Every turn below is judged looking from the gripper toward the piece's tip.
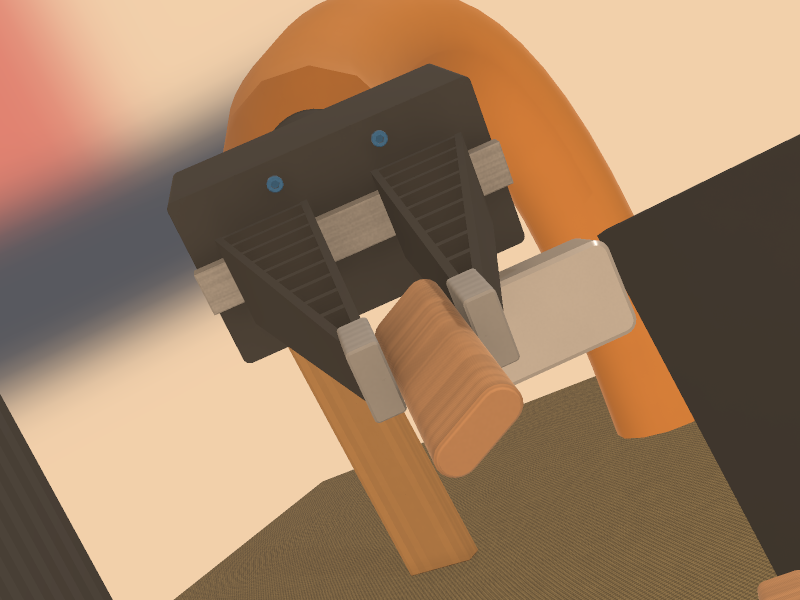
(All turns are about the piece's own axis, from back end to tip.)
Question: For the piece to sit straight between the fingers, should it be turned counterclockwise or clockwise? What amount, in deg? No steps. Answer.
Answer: 28.9 degrees counterclockwise
